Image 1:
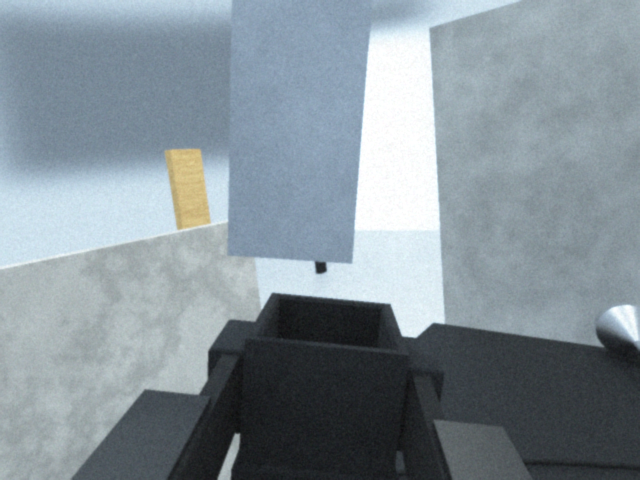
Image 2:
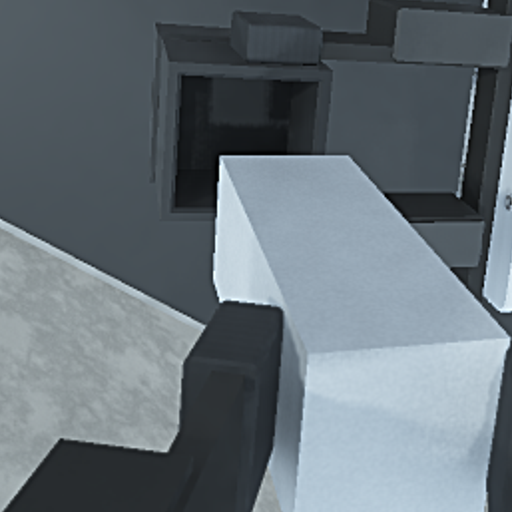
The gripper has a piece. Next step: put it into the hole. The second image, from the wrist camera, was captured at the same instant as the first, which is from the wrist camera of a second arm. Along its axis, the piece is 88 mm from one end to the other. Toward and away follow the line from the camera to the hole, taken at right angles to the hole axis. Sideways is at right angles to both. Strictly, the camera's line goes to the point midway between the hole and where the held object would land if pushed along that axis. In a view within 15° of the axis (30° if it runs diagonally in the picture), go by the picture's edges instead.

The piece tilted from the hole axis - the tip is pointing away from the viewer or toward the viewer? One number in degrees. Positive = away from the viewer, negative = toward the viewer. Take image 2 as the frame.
-2
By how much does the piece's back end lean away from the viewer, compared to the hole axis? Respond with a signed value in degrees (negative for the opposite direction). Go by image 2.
2
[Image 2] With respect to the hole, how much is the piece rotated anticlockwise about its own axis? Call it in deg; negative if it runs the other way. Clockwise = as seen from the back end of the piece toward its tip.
1
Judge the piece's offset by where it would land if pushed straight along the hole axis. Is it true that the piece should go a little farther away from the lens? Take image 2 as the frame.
No
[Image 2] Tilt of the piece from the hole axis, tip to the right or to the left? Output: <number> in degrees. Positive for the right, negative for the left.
-1
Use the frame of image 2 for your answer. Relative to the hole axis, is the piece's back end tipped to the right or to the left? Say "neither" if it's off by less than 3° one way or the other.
neither
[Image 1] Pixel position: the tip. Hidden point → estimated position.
(295, 246)
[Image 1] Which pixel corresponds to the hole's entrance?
(329, 318)
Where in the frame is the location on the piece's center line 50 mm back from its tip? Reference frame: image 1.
(304, 59)
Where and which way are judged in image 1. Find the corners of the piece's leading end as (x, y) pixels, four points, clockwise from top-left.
(227, 255), (251, 233), (348, 239), (352, 263)
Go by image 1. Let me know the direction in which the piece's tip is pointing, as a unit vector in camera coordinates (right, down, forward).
[-0.06, 0.98, 0.20]
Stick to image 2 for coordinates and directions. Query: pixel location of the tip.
(281, 216)
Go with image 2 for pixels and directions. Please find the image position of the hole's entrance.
(247, 145)
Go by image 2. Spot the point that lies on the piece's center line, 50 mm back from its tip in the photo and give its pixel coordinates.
(335, 316)
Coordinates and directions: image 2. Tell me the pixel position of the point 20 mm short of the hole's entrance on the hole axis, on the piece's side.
(258, 168)
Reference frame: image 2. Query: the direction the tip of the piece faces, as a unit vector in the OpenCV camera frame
[-0.31, -0.27, 0.91]
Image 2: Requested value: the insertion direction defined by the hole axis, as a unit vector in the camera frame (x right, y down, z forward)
[-0.28, -0.25, 0.93]
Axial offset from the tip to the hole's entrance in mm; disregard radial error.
22.5 mm
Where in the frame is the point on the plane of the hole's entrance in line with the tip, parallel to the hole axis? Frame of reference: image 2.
(266, 186)
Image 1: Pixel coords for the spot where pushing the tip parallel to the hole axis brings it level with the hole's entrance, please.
(290, 321)
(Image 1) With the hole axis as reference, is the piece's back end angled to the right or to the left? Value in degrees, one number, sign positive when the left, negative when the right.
1
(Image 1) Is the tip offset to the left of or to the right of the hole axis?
left
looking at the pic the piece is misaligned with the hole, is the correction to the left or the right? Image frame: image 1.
to the right
